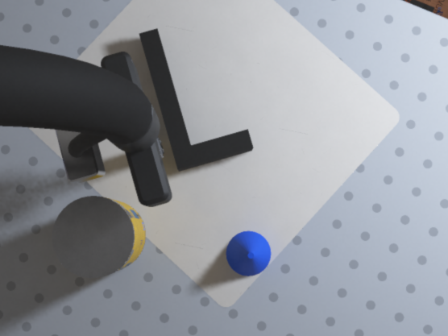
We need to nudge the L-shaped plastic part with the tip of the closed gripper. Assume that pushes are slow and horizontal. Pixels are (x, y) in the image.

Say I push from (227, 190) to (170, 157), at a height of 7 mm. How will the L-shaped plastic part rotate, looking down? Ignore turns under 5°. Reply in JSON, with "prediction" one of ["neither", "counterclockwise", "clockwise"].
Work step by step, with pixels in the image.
In the image, it goes mostly left.
The center of mass is at (184, 114).
The push's line passes below the center of mass.
Pushing left, below the center of mass, turns it clockwise.
Answer: {"prediction": "clockwise"}
